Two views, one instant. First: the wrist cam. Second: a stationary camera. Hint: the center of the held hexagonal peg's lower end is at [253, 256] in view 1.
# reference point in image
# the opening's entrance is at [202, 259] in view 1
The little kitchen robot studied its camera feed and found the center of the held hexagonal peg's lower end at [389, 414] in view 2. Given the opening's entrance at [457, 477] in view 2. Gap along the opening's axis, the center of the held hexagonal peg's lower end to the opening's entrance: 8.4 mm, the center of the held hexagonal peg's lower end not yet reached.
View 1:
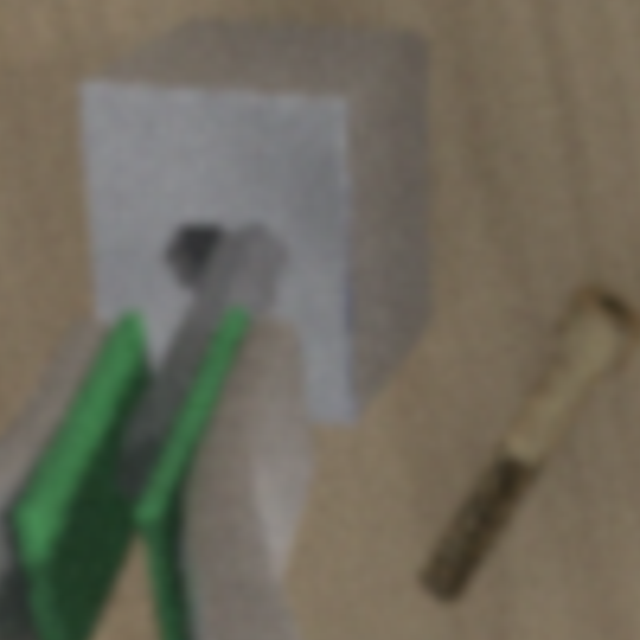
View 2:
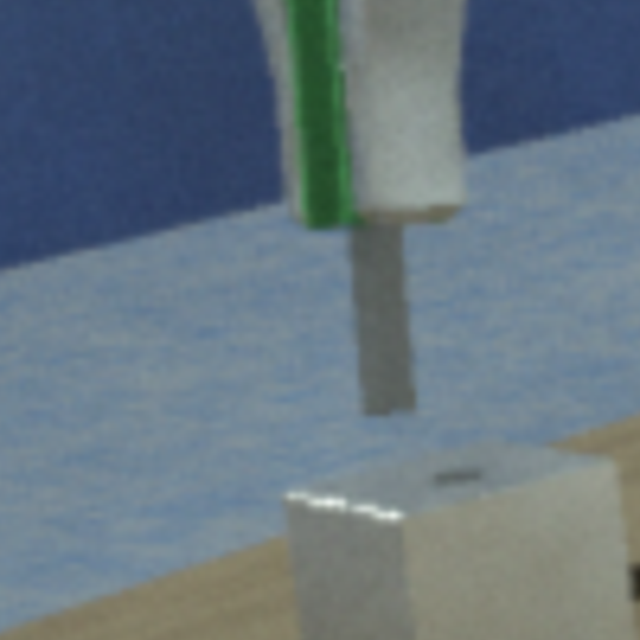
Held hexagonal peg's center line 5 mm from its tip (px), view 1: [242, 279]
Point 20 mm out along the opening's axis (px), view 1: [126, 326]
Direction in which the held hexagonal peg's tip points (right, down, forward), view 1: [0.00, -0.48, 0.88]
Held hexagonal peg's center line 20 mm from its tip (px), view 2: [377, 262]
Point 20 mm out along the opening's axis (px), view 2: [438, 328]
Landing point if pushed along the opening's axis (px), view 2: [397, 476]
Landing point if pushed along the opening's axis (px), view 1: [280, 229]
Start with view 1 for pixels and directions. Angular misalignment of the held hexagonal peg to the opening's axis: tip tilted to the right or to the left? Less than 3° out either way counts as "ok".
Left
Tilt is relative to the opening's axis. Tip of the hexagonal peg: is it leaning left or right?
Left.
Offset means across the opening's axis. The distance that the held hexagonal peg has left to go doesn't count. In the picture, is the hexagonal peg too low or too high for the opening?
It's too high in the picture.
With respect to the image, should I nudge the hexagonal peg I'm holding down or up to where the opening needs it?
down
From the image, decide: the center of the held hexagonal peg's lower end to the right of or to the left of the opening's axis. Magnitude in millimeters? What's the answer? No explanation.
Right, 8.4 mm
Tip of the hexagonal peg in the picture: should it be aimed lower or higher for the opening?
lower
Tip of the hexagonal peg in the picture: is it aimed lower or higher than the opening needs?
higher
